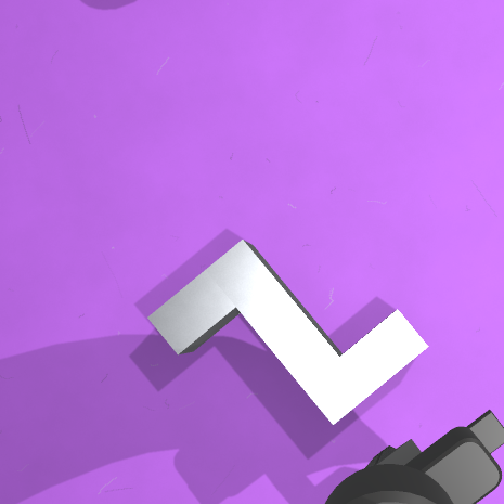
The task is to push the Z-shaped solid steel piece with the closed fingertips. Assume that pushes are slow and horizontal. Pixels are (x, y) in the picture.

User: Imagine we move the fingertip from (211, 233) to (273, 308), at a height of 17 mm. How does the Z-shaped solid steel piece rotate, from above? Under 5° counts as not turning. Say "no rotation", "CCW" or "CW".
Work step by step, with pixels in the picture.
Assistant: In the picture, it goes mostly down.
The center of mass is at (291, 331).
The push's line passes through the center of mass.
Pushing down, through the center of mass, slides it with almost no turn.
Answer: no rotation
